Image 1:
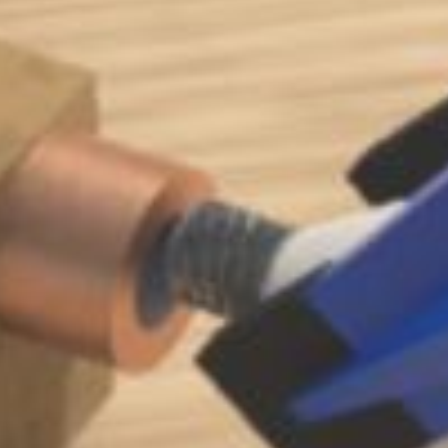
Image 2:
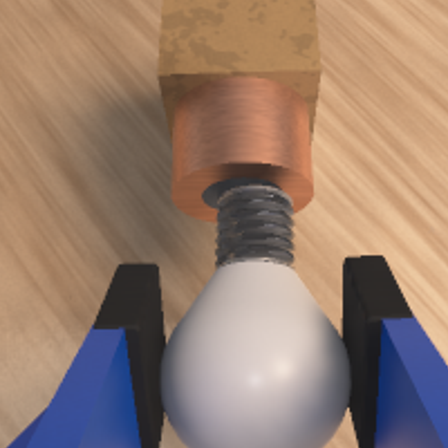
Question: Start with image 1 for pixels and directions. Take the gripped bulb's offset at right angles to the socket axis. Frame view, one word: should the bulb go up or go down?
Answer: down
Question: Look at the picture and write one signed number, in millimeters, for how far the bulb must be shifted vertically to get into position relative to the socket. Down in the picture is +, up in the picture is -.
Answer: +4 mm
